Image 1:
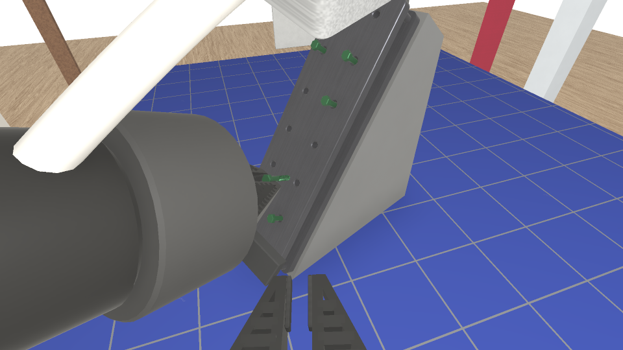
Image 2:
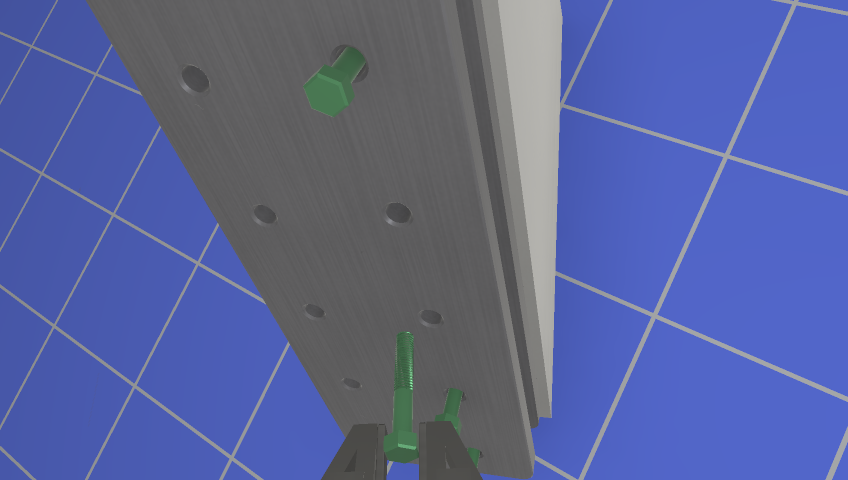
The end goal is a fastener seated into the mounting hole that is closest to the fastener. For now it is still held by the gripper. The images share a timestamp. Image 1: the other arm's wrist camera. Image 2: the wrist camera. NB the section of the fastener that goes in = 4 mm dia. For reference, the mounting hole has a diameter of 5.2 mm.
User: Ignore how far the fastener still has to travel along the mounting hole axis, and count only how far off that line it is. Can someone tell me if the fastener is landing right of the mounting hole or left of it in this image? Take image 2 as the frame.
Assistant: It's landing left of it.
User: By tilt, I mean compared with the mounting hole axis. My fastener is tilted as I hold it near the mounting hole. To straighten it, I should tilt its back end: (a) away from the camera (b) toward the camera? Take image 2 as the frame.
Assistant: a
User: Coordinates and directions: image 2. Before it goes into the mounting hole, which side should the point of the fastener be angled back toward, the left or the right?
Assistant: It should be angled back toward the right.
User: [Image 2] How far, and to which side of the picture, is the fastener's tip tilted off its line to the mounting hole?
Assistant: 13° to the left
